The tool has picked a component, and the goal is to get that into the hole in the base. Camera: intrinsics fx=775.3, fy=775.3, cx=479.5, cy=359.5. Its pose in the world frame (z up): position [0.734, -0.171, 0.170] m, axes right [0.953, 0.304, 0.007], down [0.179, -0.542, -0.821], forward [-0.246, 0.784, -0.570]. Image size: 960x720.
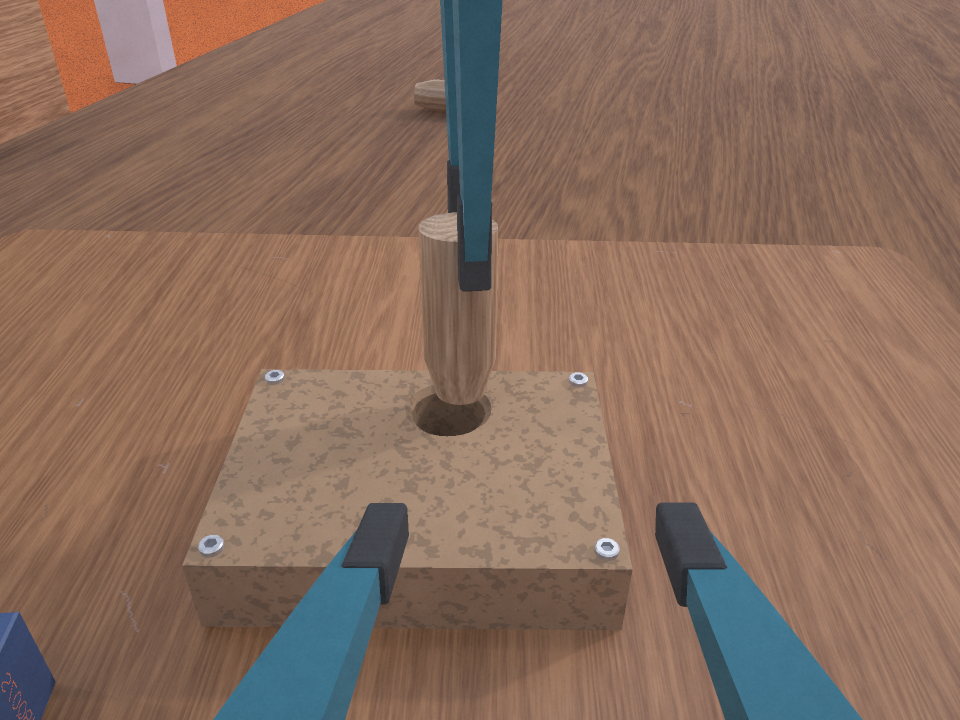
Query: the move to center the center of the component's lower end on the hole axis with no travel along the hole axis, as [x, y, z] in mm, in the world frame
[-3.3, -1.5, 0.0]
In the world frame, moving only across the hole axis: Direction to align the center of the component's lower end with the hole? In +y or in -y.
-y
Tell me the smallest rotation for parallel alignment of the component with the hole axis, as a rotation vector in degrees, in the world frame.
[4, 1, 0]
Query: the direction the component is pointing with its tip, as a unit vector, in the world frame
[0.03, -0.06, -1.00]
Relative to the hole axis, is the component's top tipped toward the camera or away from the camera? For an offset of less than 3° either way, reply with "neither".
away
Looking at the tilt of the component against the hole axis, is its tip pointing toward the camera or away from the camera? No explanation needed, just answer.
toward
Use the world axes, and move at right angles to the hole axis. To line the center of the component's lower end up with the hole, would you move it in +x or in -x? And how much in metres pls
-x, 0.003 m
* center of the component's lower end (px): x=460, y=391
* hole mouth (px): x=448, y=408
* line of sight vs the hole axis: 52°
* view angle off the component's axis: 57°
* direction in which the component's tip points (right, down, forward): [0.00, 0.86, 0.51]
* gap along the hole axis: 0.006 m
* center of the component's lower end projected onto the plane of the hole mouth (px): x=460, y=407
